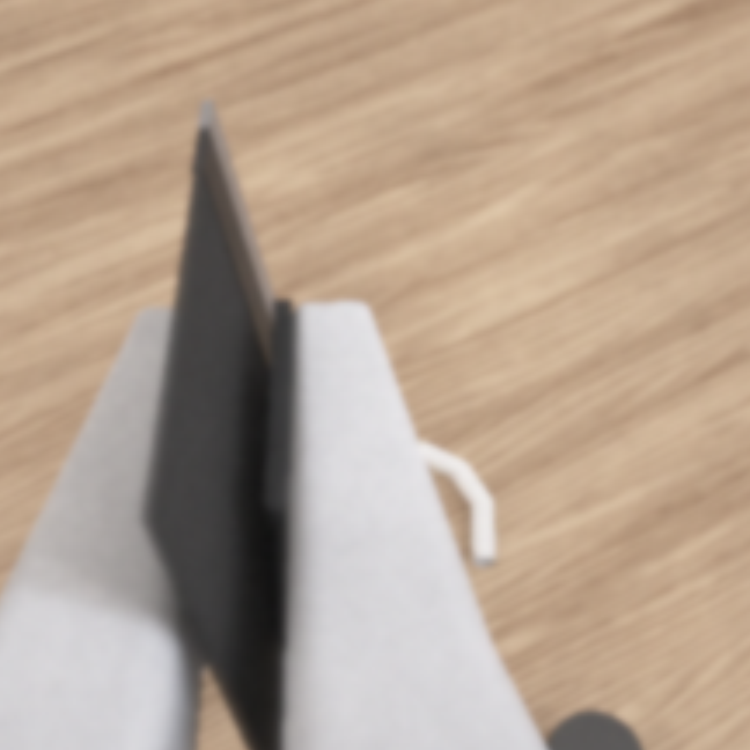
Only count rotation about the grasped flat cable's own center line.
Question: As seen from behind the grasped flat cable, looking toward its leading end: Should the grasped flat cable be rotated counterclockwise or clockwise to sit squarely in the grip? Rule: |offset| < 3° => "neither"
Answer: Clockwise
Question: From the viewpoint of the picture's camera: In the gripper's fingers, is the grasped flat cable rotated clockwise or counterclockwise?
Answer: Counterclockwise
